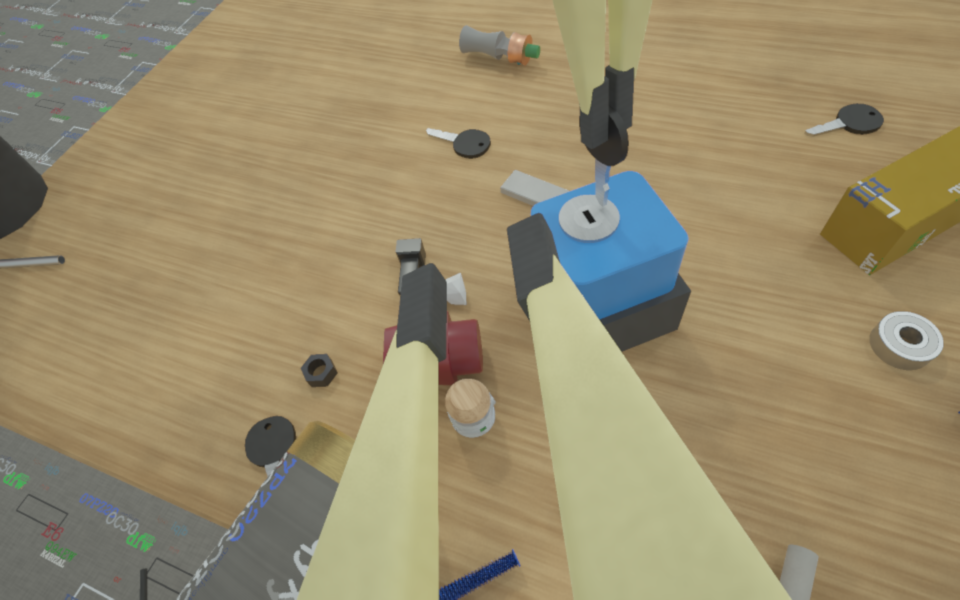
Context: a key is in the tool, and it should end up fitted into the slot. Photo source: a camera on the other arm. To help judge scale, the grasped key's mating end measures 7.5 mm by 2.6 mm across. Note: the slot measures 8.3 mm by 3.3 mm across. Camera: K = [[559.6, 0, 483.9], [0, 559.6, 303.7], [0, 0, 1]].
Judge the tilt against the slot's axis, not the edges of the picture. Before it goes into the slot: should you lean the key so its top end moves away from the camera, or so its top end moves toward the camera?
toward
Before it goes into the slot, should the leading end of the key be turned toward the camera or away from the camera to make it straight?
away
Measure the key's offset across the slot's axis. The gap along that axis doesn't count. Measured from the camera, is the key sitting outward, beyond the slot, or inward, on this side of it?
Outward
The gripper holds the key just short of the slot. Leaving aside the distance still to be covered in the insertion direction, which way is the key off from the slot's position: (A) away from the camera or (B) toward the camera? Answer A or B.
A
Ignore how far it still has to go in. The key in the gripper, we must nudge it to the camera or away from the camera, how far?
To the camera, 5.9 mm.
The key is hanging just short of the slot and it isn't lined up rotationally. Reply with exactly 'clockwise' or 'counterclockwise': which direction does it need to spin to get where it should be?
clockwise
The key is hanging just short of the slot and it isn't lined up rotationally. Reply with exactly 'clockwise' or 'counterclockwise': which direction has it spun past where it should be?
counterclockwise
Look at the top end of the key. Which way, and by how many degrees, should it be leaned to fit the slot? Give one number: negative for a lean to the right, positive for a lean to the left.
-4°
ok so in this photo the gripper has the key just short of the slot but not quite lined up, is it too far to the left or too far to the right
too far to the right
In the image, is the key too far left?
No
